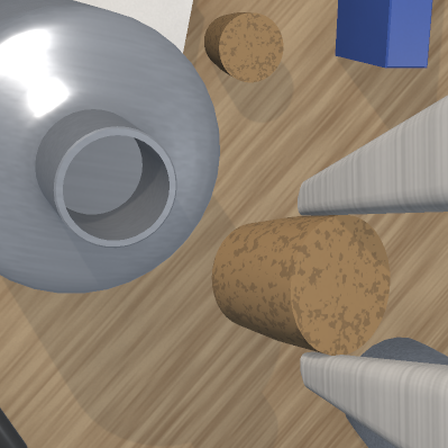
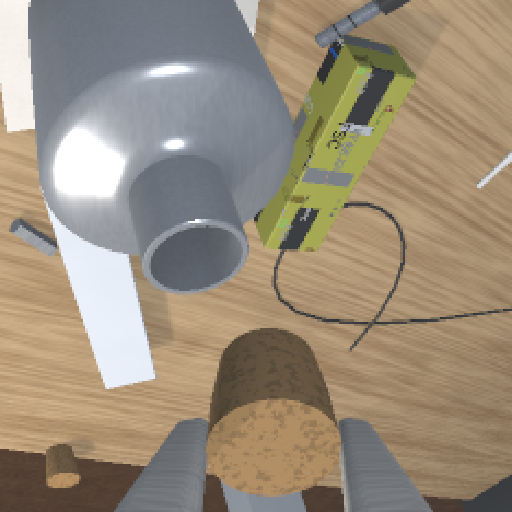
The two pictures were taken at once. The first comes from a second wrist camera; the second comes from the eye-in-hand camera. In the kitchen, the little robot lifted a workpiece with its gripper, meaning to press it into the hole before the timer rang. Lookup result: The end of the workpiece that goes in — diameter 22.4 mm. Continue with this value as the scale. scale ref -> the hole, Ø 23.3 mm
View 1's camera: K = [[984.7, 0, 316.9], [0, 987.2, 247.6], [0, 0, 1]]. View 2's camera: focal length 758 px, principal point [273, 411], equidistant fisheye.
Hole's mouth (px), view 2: [196, 259]
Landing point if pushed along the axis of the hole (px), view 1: [182, 215]

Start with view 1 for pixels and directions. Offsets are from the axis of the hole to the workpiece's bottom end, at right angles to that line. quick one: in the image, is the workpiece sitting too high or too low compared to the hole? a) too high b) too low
b
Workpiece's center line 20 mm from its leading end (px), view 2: [272, 437]
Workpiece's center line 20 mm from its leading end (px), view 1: [328, 283]
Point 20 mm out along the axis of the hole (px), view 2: [214, 322]
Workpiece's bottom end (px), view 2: [267, 367]

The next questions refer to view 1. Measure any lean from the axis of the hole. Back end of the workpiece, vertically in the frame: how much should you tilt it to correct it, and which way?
9°, down
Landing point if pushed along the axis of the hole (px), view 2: [217, 211]
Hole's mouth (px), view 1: [117, 188]

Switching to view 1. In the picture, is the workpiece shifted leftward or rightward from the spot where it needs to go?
It's shifted rightward.

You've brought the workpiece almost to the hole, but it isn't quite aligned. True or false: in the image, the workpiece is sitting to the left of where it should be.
False
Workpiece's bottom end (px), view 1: [253, 275]
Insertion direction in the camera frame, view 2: [-0.26, -0.84, 0.48]
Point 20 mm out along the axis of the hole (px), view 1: [140, 210]
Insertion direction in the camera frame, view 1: [-0.41, -0.27, 0.87]

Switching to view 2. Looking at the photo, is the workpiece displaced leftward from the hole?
No

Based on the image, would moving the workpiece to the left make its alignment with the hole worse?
No
